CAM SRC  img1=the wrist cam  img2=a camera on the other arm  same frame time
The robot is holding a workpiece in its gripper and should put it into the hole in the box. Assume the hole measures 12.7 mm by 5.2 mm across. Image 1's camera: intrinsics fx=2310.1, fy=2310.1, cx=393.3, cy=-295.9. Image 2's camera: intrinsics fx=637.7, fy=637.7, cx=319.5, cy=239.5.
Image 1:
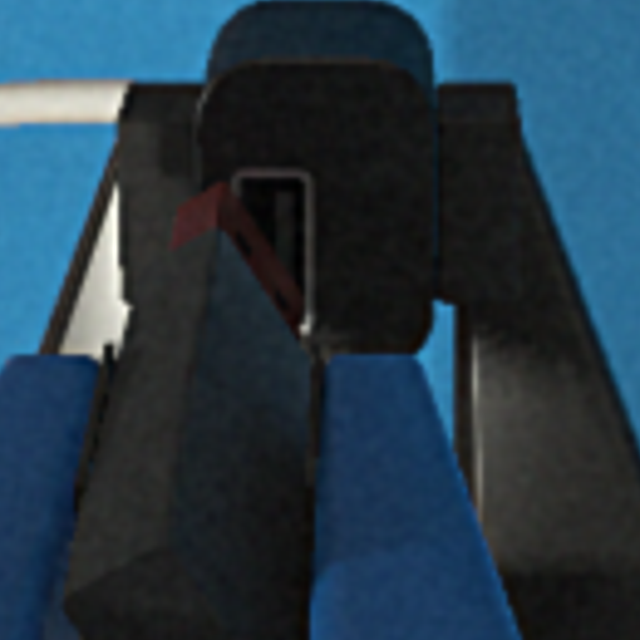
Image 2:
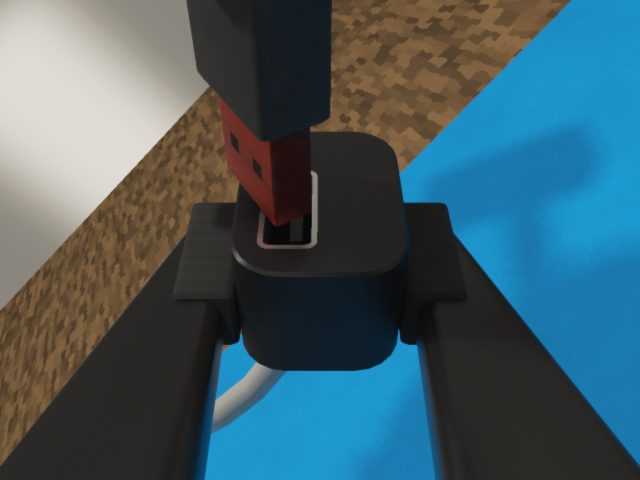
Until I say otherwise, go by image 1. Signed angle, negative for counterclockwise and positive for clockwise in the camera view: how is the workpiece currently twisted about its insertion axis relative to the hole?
-31°
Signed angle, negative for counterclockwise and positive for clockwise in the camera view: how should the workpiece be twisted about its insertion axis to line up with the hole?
31°
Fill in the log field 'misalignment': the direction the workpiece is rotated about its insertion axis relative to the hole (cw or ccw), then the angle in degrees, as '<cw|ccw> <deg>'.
ccw 31
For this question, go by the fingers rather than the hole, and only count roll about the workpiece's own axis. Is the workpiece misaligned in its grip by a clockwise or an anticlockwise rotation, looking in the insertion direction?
Anticlockwise
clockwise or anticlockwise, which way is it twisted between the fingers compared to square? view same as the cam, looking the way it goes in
anticlockwise
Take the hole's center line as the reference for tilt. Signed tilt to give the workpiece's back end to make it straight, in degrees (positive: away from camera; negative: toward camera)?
-3°
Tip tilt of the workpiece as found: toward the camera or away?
As found, the tip is tilted 3° toward the camera.
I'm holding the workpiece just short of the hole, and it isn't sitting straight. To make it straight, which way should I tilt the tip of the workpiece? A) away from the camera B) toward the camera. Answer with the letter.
A
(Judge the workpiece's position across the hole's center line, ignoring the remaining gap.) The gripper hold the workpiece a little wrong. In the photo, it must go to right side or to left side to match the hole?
Right side
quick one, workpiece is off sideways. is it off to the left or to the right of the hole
to the left
